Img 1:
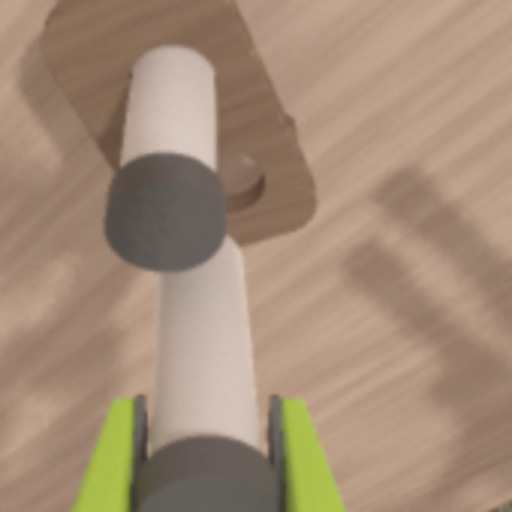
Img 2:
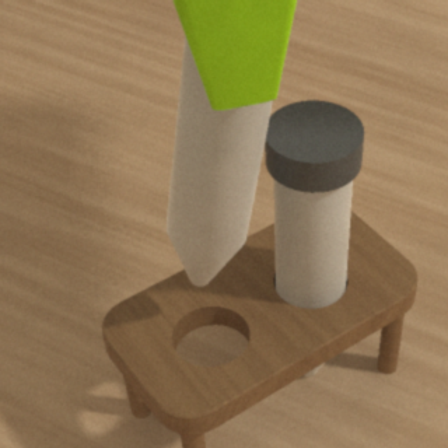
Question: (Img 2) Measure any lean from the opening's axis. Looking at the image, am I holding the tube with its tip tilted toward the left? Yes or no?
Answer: Yes
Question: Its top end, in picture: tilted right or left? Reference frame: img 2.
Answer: right
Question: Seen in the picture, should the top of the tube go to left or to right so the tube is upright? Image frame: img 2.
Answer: left
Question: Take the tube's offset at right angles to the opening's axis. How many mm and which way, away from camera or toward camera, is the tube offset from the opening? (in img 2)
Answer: 5.4 mm away from the camera.
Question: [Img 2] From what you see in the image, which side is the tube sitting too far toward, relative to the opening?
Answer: The left
